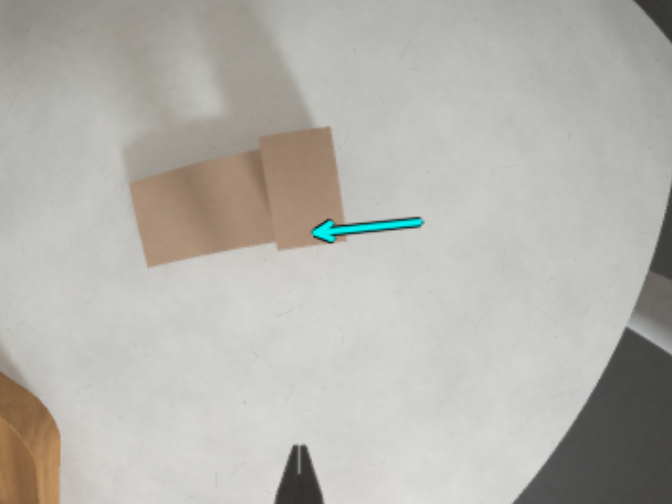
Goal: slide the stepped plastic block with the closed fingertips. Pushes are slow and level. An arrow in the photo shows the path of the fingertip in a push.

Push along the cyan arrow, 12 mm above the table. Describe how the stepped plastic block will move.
It slides, and turns clockwise by about 15° (seen from above).
